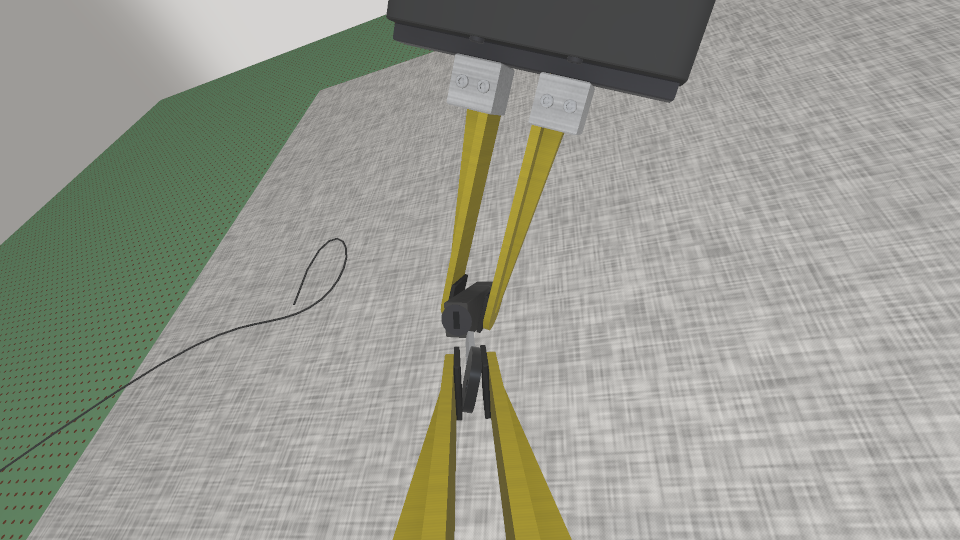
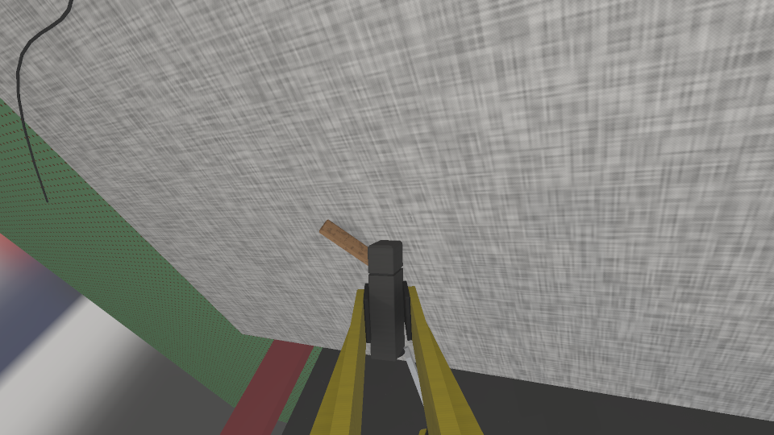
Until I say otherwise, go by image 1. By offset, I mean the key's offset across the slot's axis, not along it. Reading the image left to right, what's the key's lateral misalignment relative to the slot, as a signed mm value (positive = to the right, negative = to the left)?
+5.4 mm

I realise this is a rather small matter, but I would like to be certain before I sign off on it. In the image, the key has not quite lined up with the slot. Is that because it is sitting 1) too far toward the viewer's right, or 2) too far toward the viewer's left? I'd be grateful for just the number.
1

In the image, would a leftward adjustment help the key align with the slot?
Yes

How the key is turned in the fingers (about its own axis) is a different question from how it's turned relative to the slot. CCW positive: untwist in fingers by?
+14°

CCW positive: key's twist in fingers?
-14°

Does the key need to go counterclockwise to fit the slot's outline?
Yes

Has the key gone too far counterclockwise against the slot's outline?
No

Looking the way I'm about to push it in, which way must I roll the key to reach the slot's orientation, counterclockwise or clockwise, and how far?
Counterclockwise, 14°.

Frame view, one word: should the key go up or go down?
up

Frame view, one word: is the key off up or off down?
down

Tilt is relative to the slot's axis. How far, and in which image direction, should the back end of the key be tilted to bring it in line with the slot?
20° to the left
